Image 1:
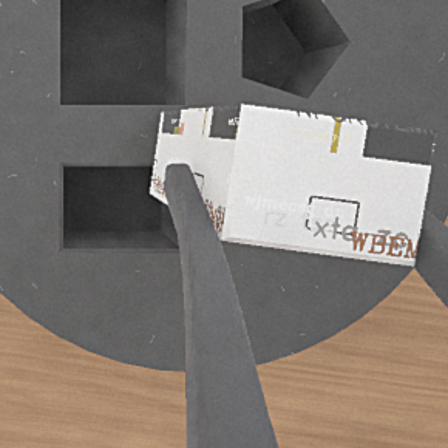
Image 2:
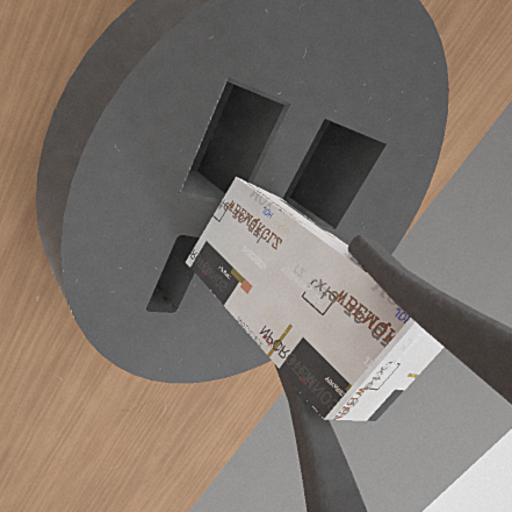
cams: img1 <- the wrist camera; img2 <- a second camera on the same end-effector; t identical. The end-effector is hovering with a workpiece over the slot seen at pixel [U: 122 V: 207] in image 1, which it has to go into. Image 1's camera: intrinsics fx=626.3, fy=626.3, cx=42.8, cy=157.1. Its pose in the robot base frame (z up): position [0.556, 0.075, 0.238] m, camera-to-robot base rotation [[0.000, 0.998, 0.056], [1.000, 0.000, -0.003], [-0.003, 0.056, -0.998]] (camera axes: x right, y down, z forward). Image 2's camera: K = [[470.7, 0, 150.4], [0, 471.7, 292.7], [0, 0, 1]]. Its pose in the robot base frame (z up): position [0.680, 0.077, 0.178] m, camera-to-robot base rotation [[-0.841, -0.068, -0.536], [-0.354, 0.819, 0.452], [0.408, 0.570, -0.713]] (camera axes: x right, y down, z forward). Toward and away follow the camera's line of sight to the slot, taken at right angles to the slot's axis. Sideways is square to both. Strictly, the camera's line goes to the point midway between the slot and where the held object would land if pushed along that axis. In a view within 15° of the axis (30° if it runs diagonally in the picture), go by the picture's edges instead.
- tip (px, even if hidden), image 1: (212,160)
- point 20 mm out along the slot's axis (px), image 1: (131,218)
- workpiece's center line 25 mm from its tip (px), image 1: (239,166)
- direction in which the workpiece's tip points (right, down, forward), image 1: [0.00, -0.06, 1.00]
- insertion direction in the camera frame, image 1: [0.00, -0.06, 1.00]
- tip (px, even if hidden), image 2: (232,228)
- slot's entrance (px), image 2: (234,149)
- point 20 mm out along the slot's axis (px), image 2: (271,174)
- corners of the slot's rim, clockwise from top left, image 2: (228,82), (286,106), (239,204), (182,192)
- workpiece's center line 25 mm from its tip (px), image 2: (273,266)
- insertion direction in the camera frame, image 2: [-0.41, -0.57, 0.71]
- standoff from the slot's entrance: 0.2 mm
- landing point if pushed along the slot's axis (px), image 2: (231,228)
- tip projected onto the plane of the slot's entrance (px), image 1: (212,160)
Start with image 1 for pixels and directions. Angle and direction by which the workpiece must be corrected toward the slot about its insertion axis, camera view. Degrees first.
8° counterclockwise
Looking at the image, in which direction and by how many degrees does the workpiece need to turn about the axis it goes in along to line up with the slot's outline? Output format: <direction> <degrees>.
counterclockwise 8
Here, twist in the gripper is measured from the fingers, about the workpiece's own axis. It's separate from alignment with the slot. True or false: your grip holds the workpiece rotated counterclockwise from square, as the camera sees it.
False
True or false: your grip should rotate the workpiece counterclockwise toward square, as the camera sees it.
True
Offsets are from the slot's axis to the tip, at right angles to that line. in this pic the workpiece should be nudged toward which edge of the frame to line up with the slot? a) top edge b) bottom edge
b
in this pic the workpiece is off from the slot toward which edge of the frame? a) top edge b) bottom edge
a
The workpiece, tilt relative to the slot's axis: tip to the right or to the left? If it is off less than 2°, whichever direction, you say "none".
none
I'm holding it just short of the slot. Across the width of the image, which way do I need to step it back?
To the left.
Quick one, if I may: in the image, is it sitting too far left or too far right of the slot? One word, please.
right
